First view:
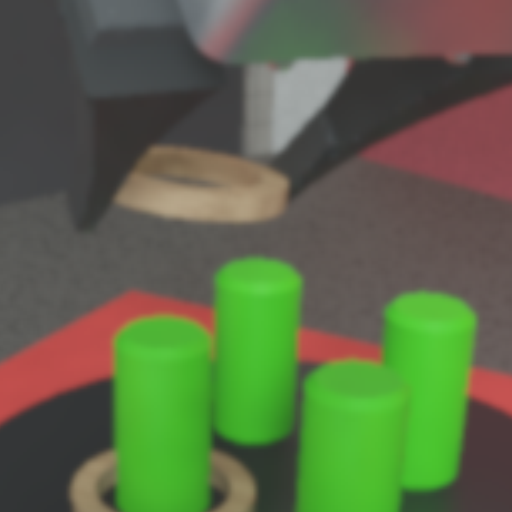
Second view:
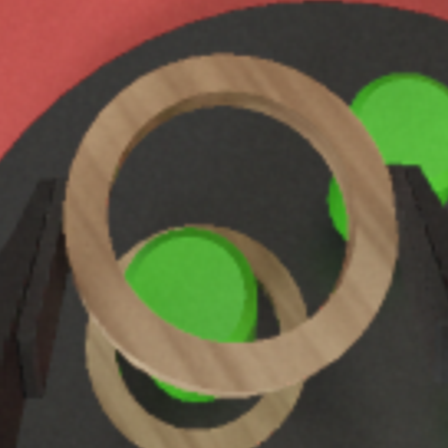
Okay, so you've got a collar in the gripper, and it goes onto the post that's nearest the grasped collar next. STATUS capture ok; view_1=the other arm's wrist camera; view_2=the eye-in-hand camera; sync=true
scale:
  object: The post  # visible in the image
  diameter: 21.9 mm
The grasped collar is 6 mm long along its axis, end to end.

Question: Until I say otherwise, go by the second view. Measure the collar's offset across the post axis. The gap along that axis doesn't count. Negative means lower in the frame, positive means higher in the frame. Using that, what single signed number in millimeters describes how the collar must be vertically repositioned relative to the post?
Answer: -3.4 mm

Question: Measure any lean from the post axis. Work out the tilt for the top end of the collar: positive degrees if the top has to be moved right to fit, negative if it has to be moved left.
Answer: -7°

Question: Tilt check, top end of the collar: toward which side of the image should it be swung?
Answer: Left

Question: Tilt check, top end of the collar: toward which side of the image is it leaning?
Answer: Right

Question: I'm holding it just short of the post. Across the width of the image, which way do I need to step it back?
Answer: To the left.

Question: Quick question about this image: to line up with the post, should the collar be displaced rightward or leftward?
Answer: It should be displaced leftward.

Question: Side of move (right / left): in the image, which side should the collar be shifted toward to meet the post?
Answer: Left
